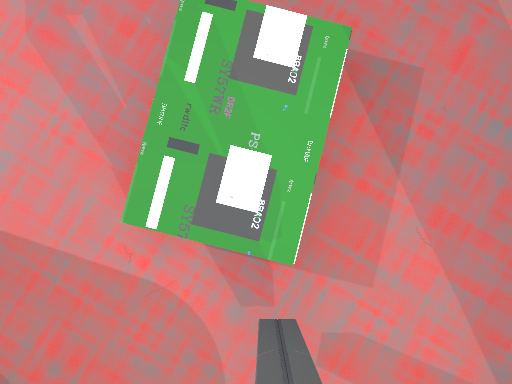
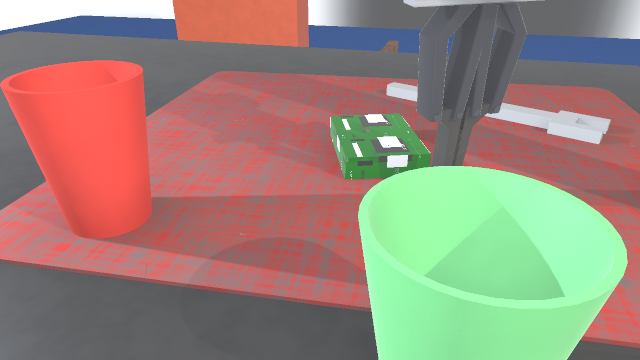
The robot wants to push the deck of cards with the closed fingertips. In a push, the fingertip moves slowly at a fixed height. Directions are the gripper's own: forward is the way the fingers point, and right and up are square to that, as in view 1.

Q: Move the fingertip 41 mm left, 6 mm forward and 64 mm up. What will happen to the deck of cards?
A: It slides, and turns clockwise by about 25° (seen from above).

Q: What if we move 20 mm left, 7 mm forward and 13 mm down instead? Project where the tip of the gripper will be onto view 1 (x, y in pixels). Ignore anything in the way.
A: [224, 360]

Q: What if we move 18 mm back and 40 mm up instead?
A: [283, 240]

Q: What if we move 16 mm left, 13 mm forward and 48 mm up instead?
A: [234, 204]
